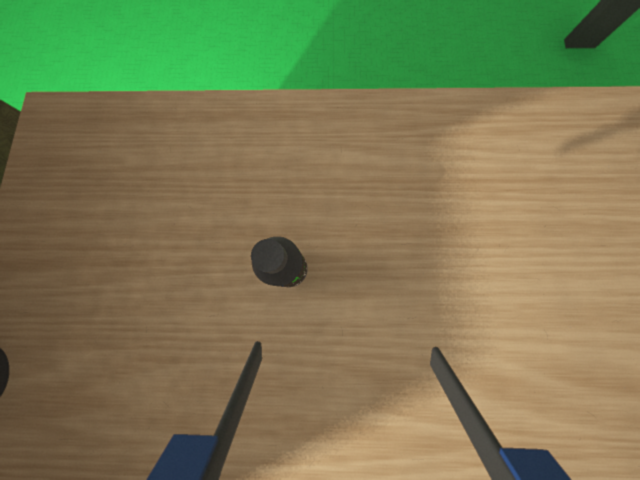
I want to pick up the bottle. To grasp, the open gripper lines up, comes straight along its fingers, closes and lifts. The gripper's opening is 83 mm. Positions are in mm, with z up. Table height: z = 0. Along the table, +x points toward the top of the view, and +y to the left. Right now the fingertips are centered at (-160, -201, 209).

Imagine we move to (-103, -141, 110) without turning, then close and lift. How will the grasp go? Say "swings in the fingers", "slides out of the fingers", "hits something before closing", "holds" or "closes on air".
holds

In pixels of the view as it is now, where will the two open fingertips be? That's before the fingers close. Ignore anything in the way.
(226, 261) and (316, 262)

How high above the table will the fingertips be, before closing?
110 mm

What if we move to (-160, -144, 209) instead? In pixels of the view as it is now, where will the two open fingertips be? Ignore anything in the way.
(150, 349) and (314, 355)

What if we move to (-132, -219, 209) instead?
(299, 294) and (461, 298)
